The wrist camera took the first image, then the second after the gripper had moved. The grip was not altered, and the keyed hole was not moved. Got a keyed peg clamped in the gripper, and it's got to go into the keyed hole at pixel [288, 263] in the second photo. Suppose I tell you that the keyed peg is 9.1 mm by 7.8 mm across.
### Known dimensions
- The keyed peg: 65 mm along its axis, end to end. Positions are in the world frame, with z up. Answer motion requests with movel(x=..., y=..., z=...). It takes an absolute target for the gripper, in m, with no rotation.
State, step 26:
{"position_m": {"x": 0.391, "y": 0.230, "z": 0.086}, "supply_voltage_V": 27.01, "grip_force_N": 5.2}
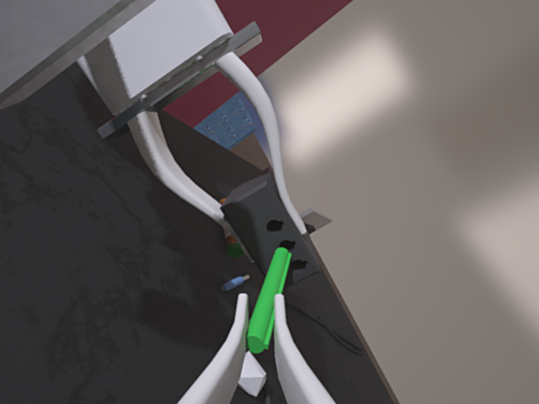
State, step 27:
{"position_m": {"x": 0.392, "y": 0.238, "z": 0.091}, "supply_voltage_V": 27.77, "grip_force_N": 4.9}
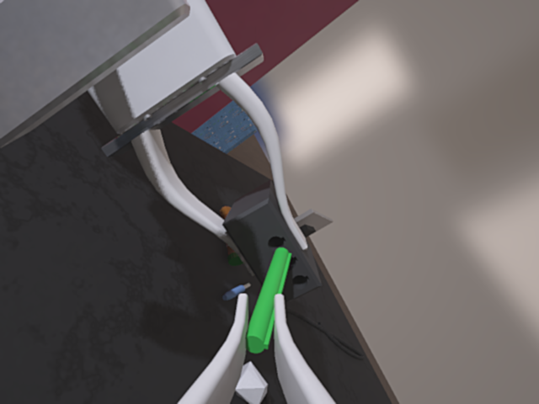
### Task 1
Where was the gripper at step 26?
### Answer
{"x": 0.391, "y": 0.230, "z": 0.086}

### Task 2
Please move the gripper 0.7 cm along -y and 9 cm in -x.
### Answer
movel(x=0.302, y=0.231, z=0.091)
